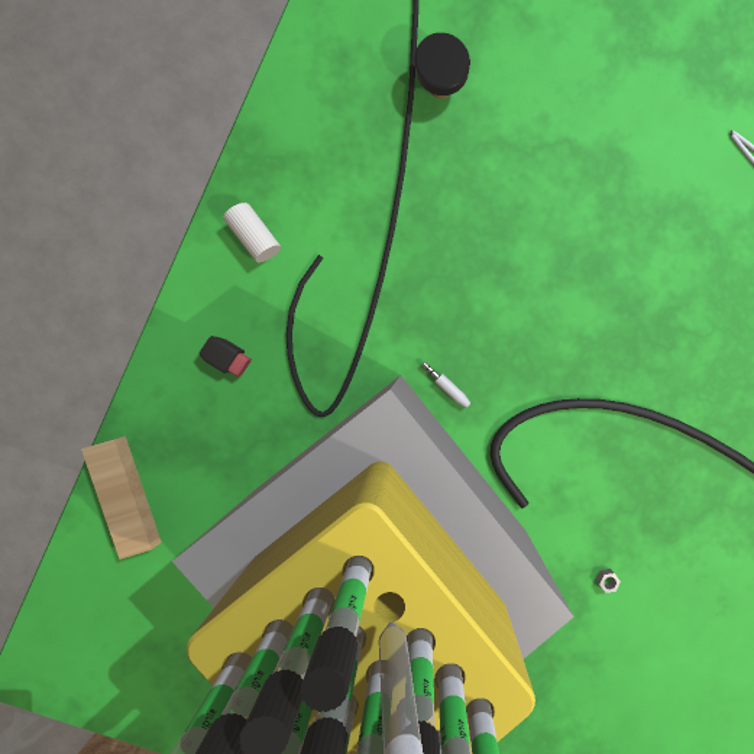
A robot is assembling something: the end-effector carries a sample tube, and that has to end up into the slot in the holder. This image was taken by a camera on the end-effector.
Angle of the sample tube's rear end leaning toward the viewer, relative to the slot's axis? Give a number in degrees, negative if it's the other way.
+1
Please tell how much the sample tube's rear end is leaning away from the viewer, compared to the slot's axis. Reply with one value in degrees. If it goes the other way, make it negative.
-1
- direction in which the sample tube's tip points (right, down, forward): [-0.21, -0.03, 0.98]
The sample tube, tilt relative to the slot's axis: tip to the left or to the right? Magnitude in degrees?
left, 7°
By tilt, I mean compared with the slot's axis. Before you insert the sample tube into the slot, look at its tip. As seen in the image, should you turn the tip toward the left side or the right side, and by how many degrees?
The right side, 7 degrees
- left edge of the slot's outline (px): (373, 606)
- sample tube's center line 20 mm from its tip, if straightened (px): (385, 671)
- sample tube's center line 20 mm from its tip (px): (395, 670)
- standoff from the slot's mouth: 8.7 mm
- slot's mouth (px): (389, 607)
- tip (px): (391, 625)
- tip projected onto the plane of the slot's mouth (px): (392, 608)
